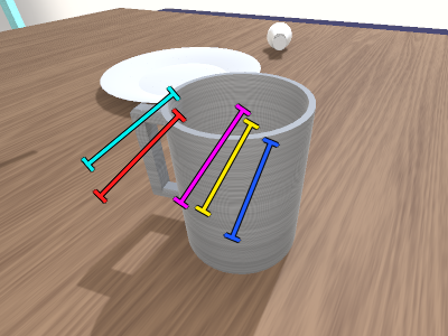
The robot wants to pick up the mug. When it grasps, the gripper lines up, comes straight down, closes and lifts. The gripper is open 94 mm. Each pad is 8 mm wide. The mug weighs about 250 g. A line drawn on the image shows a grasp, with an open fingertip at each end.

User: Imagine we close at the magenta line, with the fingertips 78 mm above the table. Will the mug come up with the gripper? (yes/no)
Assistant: no
